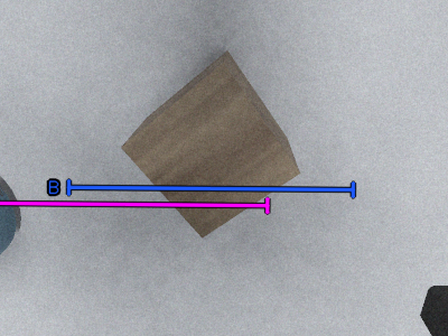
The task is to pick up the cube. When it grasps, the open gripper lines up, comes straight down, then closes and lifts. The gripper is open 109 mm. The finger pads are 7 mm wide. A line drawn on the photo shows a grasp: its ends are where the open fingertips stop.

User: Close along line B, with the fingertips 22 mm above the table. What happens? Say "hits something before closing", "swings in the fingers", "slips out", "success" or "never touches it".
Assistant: slips out
